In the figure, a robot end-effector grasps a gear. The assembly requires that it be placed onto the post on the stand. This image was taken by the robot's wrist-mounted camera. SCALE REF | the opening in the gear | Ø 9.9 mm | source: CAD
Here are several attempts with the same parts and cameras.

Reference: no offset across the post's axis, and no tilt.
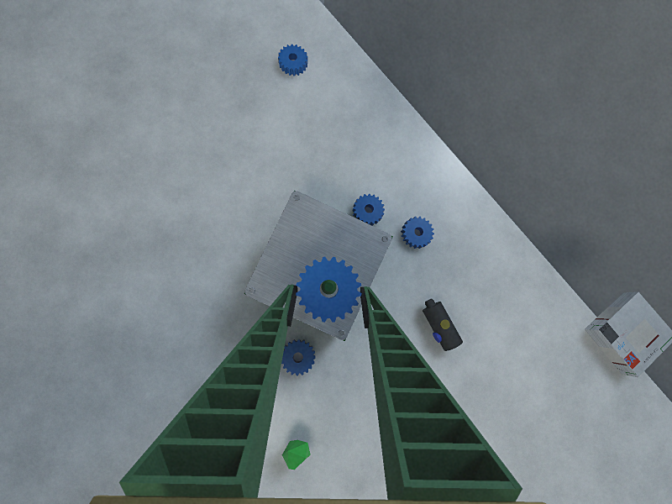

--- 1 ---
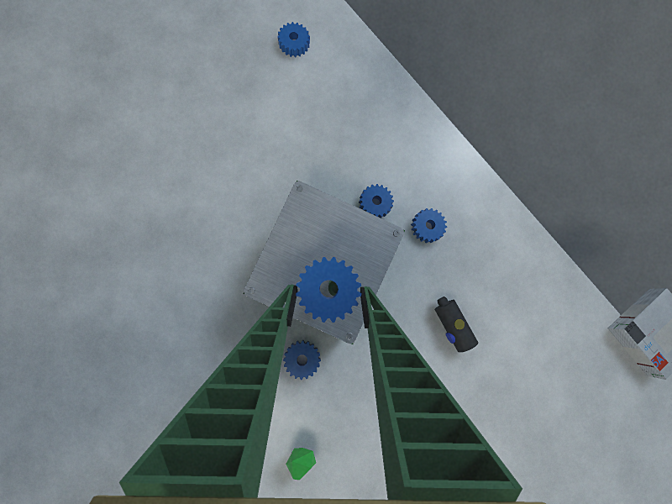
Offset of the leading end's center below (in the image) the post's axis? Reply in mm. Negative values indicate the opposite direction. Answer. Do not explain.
-0.1
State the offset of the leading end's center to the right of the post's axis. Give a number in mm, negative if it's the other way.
-4.3
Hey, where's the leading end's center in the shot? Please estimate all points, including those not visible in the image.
[328, 288]
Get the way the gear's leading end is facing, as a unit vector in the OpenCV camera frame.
[-0.01, 0.03, 1.00]
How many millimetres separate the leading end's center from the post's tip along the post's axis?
Can't tell exactly when looking along the axis: about 0 to 11 mm. A side view would settle it.

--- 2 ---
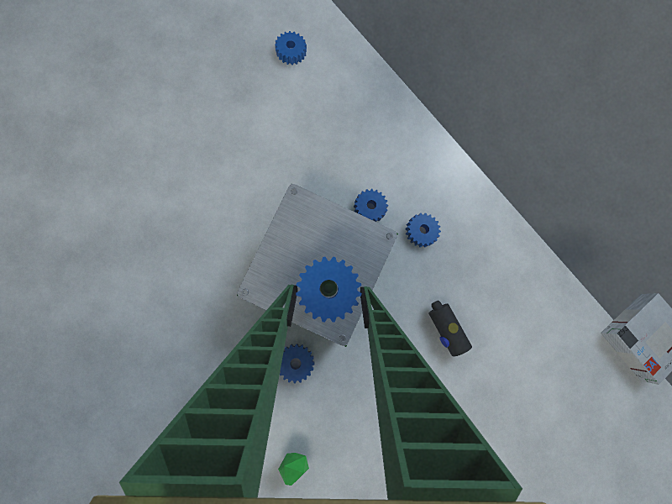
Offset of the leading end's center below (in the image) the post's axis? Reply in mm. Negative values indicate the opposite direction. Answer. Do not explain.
+0.1
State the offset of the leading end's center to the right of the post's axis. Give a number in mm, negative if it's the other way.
+0.1
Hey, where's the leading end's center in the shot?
[328, 288]
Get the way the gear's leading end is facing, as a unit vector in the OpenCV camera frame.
[-0.02, 0.06, 1.00]
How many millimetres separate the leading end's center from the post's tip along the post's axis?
Can't tell exactly when looking along the axis: about 0 to 12 mm. A side view would settle it.

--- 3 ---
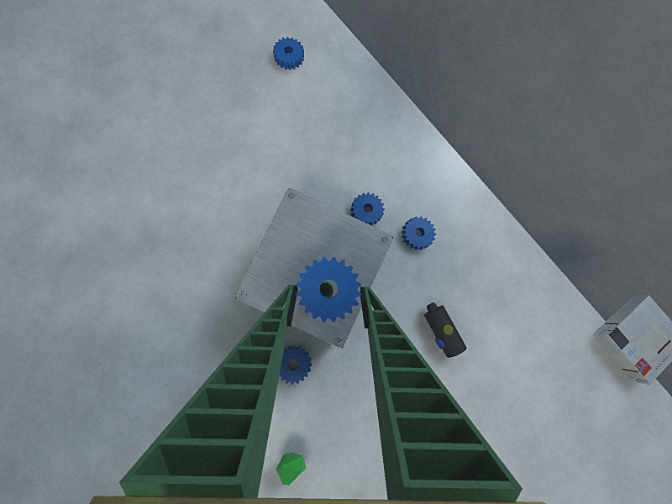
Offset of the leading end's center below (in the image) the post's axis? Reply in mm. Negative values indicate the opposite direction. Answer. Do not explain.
-1.9
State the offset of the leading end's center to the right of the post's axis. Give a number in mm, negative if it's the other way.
+2.2
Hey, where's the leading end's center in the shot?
[328, 288]
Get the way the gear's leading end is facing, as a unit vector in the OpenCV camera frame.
[-0.02, 0.06, 1.00]
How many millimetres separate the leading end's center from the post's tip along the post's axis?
Can't tell exactly when looking along the axis: about 0 to 17 mm. A side view would settle it.

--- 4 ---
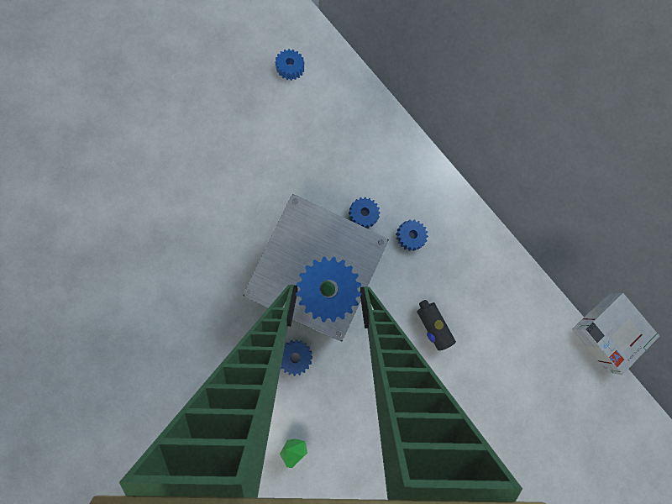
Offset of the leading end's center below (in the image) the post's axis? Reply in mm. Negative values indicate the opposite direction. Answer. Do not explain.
-1.8
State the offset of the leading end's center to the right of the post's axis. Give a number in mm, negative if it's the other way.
0.0
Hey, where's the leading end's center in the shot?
[328, 288]
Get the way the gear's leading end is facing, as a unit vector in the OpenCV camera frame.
[-0.02, 0.06, 1.00]
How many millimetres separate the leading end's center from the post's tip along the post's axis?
Can't tell exactly when looking along the axis: about 19 to 40 mm. A side view would settle it.

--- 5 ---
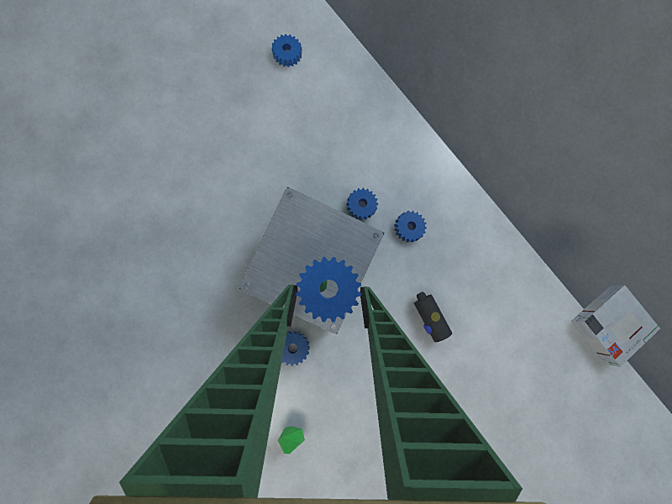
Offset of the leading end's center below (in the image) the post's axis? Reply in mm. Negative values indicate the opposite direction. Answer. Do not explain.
-0.6
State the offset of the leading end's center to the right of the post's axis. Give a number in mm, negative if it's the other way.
+6.0
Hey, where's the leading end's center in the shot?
[328, 288]
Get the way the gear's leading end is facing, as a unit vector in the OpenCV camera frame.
[-0.02, 0.06, 1.00]
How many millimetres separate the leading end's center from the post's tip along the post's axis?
Can't tell exactly when looking along the axis: about 20 to 41 mm. A side view would settle it.

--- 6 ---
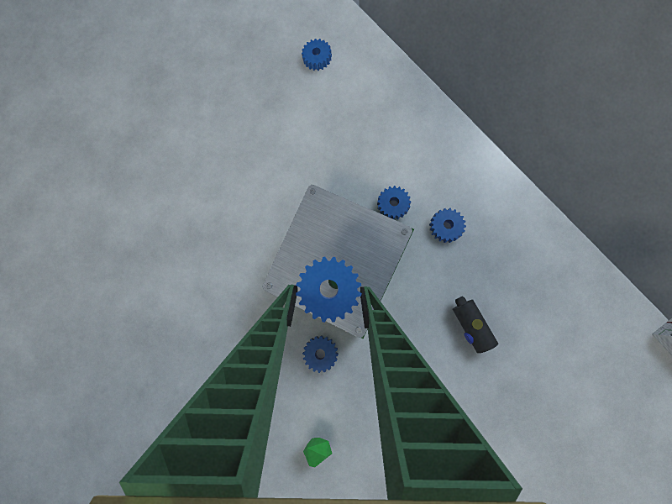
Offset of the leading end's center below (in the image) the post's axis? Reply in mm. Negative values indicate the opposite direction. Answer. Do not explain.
+3.7
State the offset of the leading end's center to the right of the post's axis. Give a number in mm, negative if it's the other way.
-1.9
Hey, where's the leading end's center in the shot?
[328, 288]
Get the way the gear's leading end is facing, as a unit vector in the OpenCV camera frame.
[-0.02, 0.06, 1.00]
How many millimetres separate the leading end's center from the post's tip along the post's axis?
Can't tell exactly when looking along the axis: about 6 to 26 mm. A side view would settle it.

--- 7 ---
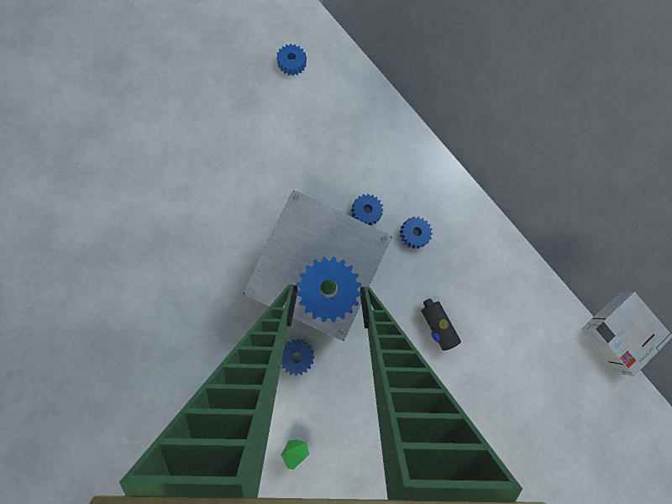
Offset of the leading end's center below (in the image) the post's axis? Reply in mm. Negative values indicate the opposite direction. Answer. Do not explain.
-0.1
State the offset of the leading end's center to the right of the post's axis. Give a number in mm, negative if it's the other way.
0.0
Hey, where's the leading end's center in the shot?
[328, 288]
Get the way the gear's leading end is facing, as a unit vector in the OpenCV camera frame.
[-0.02, 0.06, 1.00]
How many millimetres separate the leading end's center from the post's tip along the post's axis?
Can't tell exactly when looking along the axis: about 14 to 34 mm. A side view would settle it.
